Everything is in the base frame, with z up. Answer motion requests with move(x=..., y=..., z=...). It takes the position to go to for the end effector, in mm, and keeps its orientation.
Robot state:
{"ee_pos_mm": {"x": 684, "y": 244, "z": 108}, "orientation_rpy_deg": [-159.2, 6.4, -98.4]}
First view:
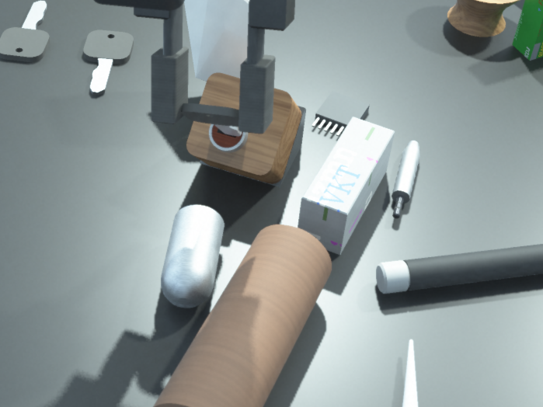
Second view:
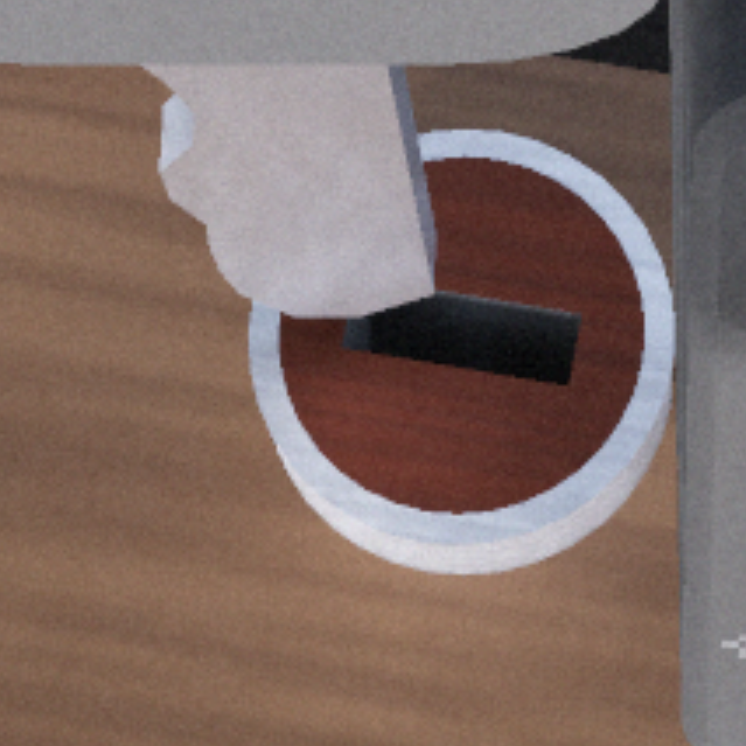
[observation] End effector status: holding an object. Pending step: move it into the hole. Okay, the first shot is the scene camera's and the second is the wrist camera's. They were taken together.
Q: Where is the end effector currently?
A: {"x": 684, "y": 244, "z": 108}
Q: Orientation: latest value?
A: [-159.2, 6.4, -98.4]
